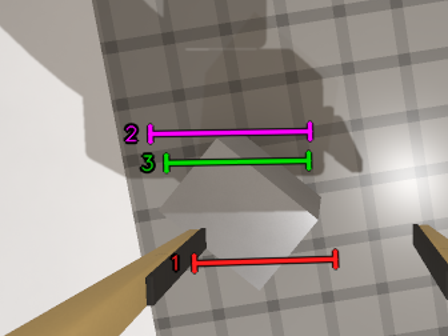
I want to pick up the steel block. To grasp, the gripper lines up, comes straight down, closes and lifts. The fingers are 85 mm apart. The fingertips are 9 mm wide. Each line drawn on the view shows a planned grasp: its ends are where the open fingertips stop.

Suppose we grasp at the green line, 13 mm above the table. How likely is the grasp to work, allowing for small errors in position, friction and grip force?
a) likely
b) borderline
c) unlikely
c
